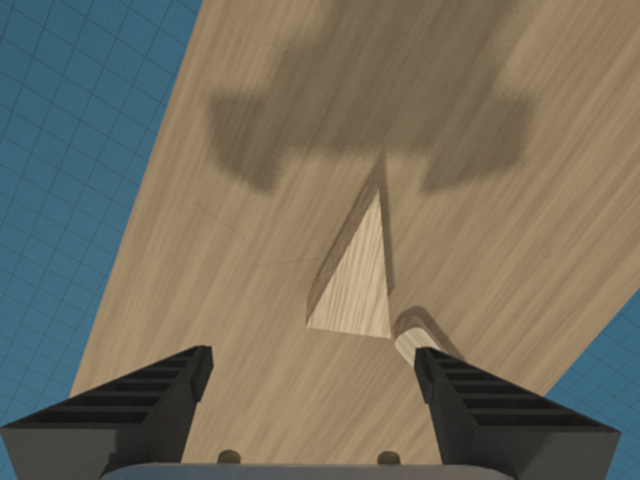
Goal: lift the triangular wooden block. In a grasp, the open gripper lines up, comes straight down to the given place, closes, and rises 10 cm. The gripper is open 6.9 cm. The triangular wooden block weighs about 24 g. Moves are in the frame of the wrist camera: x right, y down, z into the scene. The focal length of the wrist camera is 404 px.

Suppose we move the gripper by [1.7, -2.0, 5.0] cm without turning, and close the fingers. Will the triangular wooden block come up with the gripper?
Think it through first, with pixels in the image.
Open fingertips: [277, 281] and [425, 282]
Their height above the table: 2.3 cm
Way in: clear.
The fingers overlap it by 0.4 cm from their tips.
Width at the pads: 2.9 cm
Once gripped, the pads press on it about 15° from head-on.
Weight: about 24 g
Center of mass: [355, 276], 0.1 cm horizontally from the middle of where it's gripped
The pads can hold that.
Answer: Yes.
